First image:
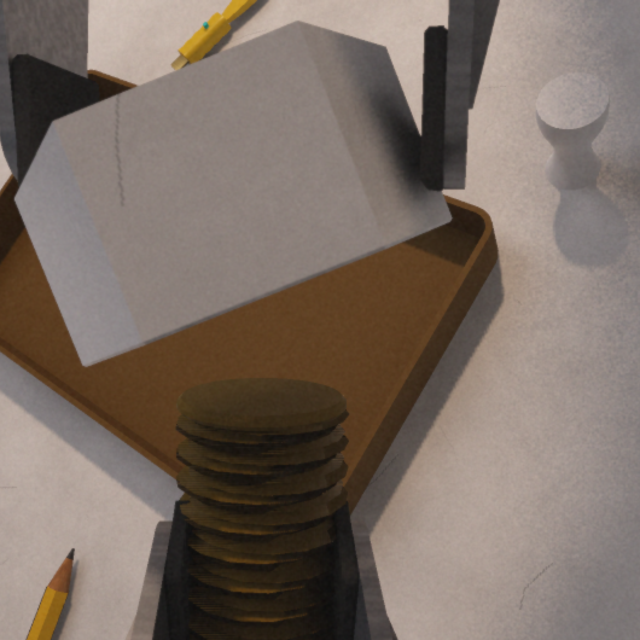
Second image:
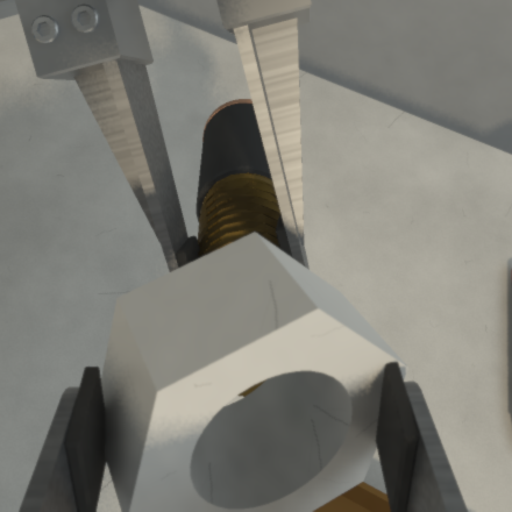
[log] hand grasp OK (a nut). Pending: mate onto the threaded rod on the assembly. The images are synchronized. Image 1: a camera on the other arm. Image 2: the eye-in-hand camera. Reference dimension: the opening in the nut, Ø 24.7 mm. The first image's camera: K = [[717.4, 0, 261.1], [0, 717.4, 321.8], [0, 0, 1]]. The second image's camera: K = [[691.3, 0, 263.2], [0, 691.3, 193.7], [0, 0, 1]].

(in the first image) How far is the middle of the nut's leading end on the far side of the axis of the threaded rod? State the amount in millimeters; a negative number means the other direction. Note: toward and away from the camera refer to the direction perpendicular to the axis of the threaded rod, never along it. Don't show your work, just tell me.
-15.5
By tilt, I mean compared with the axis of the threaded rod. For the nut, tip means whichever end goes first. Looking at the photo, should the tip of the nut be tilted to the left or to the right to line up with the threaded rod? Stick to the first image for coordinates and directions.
To the left.
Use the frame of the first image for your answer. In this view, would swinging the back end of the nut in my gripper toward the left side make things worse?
Yes
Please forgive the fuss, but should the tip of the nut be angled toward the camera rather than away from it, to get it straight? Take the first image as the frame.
No
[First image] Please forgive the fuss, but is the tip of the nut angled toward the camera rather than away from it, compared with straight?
Yes
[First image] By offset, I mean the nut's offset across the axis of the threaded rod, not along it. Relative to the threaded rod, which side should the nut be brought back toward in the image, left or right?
Left
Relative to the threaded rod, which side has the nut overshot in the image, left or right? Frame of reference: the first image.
Right
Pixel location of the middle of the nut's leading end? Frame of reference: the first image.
(266, 294)
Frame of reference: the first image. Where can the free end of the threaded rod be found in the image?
(261, 394)
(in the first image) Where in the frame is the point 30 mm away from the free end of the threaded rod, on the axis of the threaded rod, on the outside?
(261, 169)
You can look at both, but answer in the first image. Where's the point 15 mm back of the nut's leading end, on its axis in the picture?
(216, 169)
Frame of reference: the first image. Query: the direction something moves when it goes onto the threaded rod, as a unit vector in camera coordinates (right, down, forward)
[0.00, 0.99, 0.13]
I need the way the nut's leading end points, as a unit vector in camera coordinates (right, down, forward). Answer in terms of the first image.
[0.37, 0.93, 0.04]
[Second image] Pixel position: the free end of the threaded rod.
(248, 355)
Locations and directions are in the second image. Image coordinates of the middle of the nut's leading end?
(221, 351)
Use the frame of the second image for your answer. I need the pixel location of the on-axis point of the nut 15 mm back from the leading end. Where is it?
(259, 415)
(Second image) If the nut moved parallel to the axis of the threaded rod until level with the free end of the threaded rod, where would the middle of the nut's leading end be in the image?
(223, 293)
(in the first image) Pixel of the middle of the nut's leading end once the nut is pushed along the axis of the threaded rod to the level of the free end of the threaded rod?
(266, 426)
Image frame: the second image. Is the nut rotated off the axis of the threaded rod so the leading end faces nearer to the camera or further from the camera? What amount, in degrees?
1° further
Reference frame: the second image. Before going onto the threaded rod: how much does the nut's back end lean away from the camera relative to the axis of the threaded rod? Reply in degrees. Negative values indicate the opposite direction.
-1
